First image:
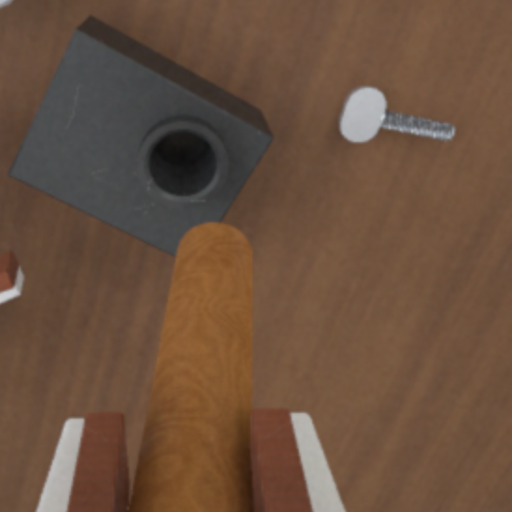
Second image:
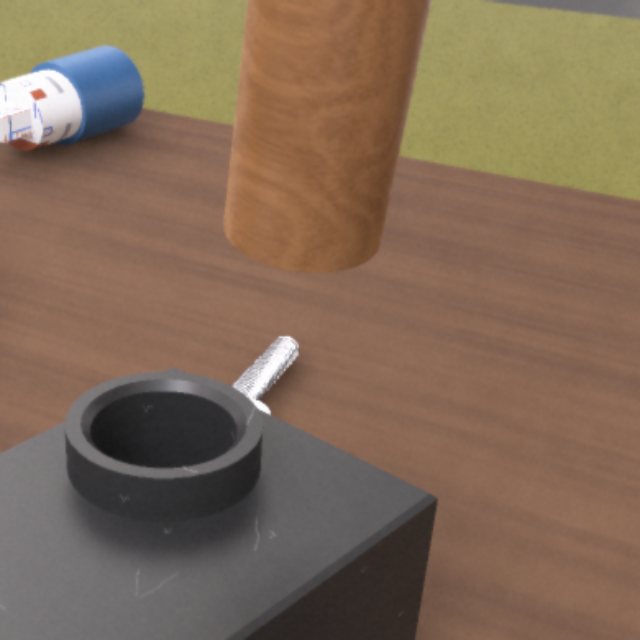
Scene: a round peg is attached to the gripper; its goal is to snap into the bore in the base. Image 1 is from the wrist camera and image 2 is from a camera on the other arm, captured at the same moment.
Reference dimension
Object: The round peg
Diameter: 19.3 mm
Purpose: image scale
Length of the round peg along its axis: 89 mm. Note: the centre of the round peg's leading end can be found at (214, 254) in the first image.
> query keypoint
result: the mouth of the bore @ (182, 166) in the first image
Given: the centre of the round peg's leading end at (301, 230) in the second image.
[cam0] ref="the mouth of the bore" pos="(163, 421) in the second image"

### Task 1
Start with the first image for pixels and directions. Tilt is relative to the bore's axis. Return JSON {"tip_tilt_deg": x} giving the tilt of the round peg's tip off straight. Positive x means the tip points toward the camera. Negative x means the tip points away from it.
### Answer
{"tip_tilt_deg": 5}
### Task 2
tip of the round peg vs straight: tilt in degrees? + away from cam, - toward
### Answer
-5°
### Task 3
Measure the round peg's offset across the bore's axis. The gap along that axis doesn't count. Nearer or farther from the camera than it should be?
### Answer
farther
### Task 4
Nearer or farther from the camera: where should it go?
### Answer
nearer
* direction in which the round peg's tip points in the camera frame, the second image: [-0.04, 0.76, 0.65]
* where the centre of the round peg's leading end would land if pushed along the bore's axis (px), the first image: (210, 215)
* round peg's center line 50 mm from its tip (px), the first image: (201, 396)
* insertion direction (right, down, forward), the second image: [0.01, 0.84, 0.55]
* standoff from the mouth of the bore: 25 mm
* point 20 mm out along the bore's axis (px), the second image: (164, 283)
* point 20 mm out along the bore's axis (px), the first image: (183, 192)
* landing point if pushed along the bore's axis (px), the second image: (289, 407)
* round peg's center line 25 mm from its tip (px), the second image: (333, 29)
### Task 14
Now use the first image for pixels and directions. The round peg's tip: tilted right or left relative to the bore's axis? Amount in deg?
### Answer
right, 6 degrees
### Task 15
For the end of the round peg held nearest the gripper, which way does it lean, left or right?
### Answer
left
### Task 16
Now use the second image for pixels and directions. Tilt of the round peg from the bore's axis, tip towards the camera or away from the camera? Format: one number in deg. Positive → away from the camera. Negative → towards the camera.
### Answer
+7
